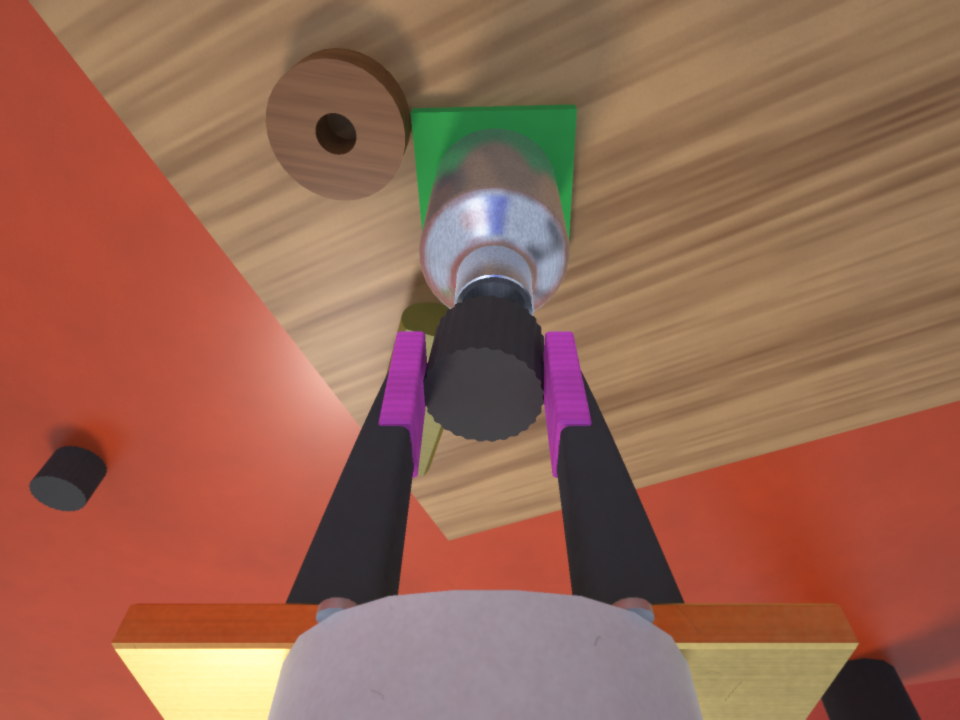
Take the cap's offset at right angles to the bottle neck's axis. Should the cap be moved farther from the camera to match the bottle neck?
No

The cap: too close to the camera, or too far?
Too far

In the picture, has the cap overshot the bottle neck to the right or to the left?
It has overshot to the left.

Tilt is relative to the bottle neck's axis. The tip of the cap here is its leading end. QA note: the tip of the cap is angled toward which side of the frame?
Right

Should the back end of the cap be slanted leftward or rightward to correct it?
It should be slanted rightward.

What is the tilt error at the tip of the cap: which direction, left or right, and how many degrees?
Right, 3.5°
